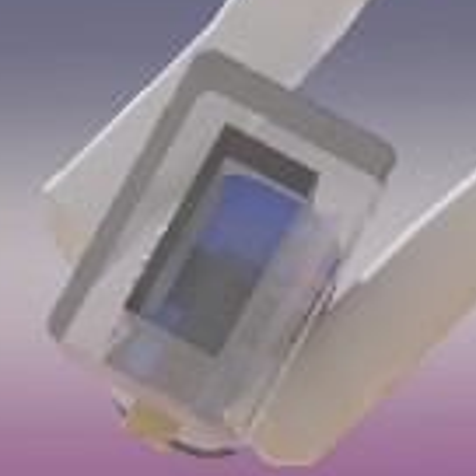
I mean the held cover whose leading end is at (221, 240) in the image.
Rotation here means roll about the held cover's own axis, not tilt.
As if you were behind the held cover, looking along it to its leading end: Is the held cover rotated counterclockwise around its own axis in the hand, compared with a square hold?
No
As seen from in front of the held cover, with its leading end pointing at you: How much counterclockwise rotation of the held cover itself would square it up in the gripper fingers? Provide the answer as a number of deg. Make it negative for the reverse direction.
-16
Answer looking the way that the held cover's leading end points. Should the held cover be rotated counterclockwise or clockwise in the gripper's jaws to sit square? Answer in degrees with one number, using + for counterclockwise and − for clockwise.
16
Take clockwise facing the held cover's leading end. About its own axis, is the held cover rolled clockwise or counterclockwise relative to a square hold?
Counterclockwise
